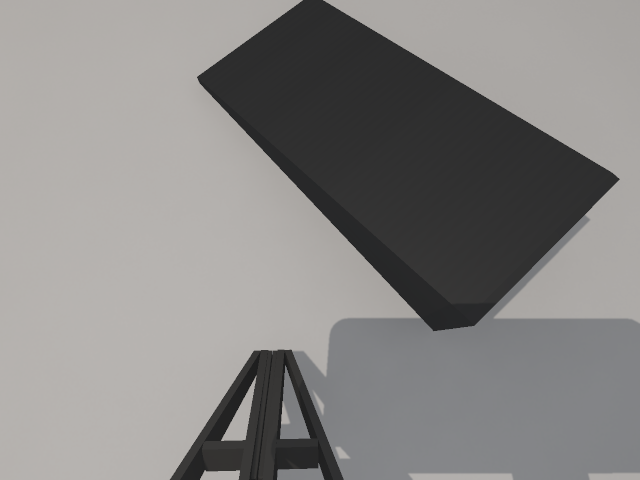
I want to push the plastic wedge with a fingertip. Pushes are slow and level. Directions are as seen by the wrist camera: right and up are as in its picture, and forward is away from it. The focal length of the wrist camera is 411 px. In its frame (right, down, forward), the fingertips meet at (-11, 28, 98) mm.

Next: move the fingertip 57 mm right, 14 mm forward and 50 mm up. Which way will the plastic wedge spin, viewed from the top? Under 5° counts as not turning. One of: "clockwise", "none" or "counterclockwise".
counterclockwise
